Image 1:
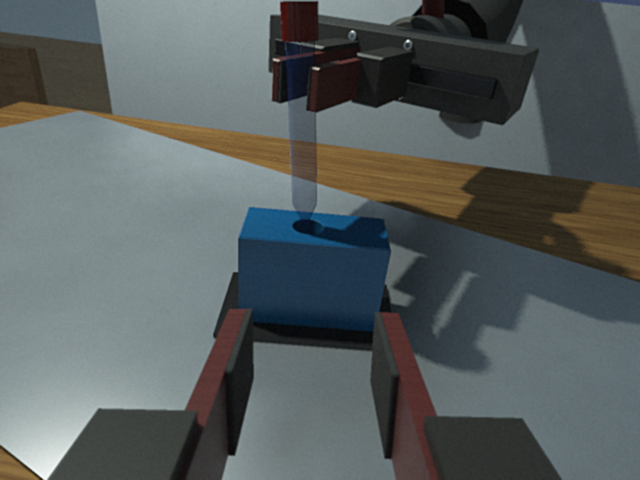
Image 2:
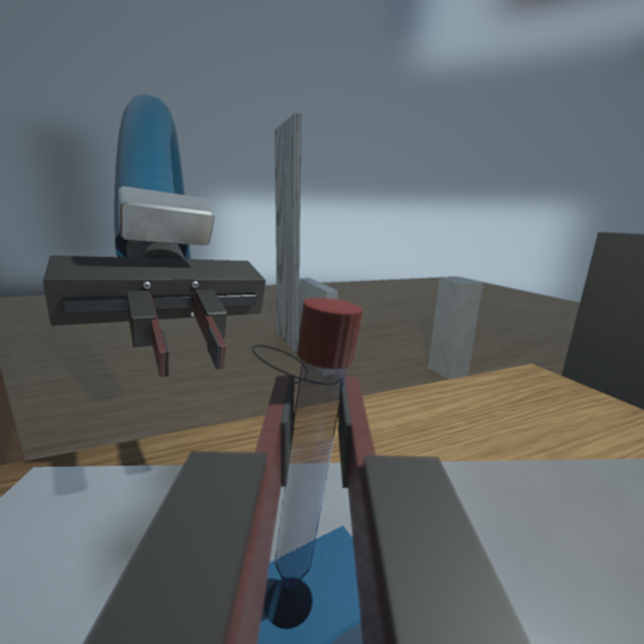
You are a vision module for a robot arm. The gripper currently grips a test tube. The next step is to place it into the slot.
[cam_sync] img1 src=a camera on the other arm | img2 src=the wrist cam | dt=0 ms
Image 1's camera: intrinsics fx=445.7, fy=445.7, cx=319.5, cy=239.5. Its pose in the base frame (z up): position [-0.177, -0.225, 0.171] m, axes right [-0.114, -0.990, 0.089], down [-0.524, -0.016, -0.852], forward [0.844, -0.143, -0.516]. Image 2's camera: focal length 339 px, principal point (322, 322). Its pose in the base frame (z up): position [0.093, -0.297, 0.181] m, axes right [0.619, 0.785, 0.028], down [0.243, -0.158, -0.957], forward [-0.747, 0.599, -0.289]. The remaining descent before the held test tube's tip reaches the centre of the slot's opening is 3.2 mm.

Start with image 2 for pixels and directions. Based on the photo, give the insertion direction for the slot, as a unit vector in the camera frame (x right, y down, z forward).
[-0.03, 0.96, 0.29]
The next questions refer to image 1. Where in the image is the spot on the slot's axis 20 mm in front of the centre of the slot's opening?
(311, 191)
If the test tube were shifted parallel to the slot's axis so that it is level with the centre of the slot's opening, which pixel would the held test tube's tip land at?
(304, 228)
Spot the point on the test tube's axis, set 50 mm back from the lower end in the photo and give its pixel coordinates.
(302, 124)
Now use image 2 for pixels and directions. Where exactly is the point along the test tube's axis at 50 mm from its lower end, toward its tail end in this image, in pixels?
(308, 464)
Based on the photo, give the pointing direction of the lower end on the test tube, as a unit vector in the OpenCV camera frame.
[-0.14, 0.95, 0.28]
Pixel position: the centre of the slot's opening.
(288, 600)
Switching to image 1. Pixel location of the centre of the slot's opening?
(308, 226)
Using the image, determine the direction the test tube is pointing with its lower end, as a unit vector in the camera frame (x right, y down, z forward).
[0.01, 0.88, 0.47]
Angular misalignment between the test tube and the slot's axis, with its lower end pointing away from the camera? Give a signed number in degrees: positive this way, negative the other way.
-3
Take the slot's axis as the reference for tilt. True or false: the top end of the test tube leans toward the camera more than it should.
False
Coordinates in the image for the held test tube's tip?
(305, 223)
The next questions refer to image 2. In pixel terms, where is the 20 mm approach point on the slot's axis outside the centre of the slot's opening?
(288, 556)
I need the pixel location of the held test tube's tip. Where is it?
(289, 584)
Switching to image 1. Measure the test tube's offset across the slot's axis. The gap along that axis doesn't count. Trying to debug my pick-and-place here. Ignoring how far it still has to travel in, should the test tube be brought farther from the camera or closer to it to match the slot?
Farther
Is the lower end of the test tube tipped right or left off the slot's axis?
Right
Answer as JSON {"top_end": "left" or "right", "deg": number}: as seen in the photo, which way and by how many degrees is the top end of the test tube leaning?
{"top_end": "left", "deg": 6}
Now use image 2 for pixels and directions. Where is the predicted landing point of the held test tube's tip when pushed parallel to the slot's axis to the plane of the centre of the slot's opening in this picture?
(289, 591)
